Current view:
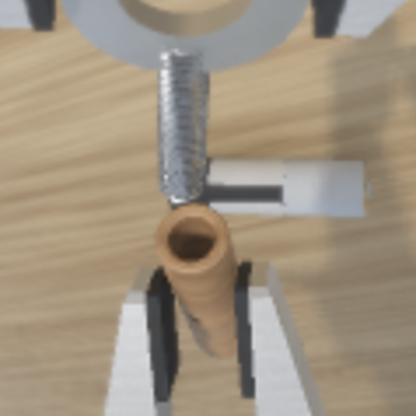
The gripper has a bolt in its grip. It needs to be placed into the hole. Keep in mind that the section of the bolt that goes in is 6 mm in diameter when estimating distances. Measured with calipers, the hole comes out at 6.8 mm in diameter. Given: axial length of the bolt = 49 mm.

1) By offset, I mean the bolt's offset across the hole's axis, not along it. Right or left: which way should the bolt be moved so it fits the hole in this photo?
left

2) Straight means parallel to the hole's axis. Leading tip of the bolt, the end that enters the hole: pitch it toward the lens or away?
Away

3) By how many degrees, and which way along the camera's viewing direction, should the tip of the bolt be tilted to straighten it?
7° away from the camera

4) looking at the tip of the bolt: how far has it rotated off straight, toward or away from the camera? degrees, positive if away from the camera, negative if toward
-7°

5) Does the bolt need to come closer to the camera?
Yes.

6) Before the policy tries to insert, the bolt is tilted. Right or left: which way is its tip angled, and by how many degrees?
Left, 11 degrees

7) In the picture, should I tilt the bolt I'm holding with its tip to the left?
No

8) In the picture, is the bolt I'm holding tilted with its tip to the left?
Yes
